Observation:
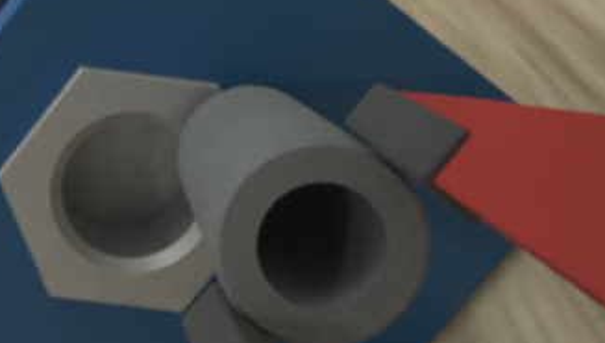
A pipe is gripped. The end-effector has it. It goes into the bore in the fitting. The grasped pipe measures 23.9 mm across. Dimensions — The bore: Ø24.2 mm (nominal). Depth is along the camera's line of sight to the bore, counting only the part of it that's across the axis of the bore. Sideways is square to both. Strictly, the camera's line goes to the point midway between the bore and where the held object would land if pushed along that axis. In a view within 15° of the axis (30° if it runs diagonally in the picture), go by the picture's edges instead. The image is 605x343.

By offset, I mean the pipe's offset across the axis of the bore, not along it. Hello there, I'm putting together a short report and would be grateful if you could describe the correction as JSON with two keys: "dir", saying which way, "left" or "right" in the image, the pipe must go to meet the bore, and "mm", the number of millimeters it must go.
{"dir": "left", "mm": 19.8}
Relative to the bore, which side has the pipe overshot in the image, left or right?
Right
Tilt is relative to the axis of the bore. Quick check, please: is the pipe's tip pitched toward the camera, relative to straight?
No
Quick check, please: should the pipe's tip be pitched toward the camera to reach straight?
Yes
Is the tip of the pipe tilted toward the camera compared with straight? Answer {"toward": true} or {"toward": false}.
{"toward": false}
